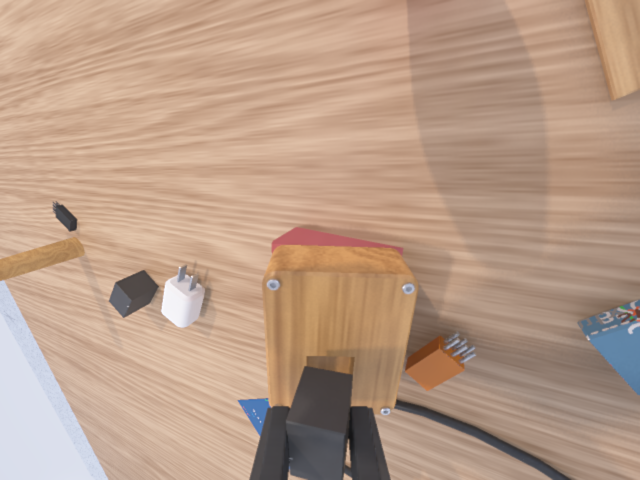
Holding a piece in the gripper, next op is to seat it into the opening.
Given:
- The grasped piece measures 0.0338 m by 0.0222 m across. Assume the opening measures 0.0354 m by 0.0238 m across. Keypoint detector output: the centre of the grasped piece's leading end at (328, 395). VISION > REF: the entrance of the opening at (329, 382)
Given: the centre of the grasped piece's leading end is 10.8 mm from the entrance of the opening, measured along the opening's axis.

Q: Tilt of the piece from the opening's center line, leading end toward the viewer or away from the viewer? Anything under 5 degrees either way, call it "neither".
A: neither

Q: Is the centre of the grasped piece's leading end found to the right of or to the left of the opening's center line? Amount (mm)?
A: left, 0.7 mm

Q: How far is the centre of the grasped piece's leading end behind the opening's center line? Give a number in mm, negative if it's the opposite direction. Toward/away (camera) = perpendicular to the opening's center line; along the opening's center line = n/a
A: -4.3

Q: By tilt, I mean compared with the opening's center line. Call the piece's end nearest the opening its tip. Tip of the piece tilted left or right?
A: Right

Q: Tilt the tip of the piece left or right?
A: Left

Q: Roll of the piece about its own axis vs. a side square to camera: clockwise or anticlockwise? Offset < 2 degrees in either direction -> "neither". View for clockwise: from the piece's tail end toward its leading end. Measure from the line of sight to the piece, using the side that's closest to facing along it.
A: anticlockwise

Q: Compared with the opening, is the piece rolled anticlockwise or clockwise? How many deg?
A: anticlockwise, 2 degrees

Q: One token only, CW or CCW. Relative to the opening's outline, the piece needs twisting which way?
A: CW
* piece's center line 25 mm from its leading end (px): (316, 452)
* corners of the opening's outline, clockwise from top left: (306, 355), (354, 356), (349, 406), (305, 405)
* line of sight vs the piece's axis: 53 degrees
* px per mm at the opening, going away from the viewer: 1.4
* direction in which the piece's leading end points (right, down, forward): [0.22, -0.37, 0.90]
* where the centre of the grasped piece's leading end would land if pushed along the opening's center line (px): (327, 376)
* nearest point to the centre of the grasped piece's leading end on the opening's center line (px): (329, 401)
